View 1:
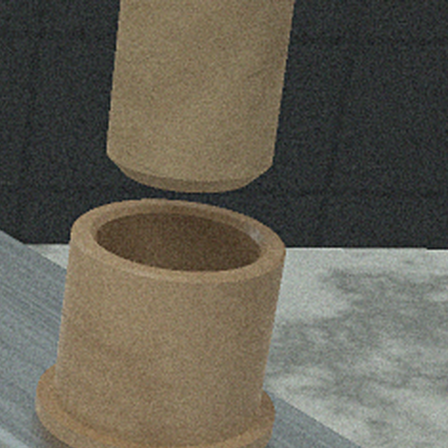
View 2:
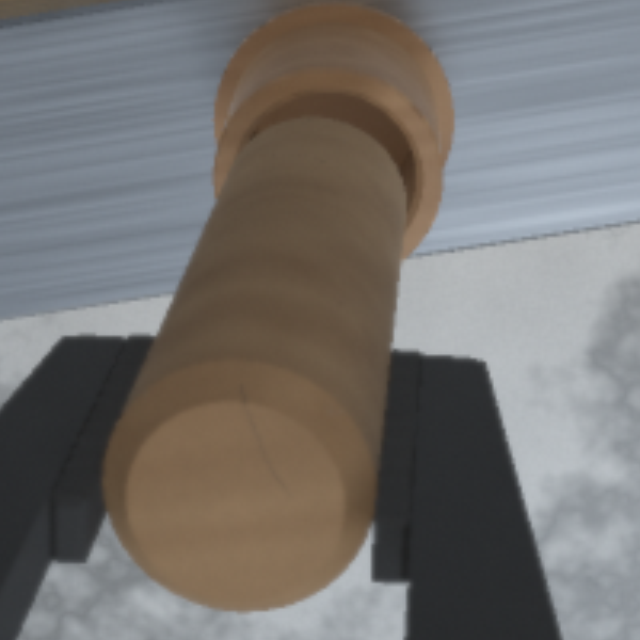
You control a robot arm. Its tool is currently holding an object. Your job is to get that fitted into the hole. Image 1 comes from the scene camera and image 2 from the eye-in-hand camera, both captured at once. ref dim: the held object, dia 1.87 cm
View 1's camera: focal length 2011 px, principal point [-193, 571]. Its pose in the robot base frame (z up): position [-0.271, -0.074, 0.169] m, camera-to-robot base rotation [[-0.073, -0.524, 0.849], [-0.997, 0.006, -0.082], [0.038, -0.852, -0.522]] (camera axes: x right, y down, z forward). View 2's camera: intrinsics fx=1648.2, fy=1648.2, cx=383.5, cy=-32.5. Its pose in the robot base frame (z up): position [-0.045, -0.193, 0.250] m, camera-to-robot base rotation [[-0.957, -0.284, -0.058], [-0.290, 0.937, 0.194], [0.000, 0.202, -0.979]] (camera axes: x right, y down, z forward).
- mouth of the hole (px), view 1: [178, 237]
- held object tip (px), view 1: [186, 172]
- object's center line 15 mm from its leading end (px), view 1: [202, 40]
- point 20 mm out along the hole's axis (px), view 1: [202, 67]
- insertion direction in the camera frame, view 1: [-0.04, 0.85, 0.52]
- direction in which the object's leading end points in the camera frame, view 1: [-0.02, 0.88, 0.48]
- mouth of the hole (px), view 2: [328, 179]
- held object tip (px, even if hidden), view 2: [316, 198]
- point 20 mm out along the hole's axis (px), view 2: [321, 248]
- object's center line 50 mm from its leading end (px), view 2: [254, 431]
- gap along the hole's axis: 7 mm
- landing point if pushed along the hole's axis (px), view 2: [319, 175]
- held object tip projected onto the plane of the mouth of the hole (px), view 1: [178, 233]

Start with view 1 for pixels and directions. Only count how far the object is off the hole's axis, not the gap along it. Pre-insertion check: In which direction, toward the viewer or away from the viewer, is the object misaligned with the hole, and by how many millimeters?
Away from the viewer, 1 mm

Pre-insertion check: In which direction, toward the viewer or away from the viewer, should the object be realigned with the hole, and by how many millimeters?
Toward the viewer, 1 mm

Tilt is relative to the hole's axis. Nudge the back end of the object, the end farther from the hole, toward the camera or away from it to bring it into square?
Toward the camera

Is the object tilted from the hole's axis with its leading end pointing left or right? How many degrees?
right, 1°
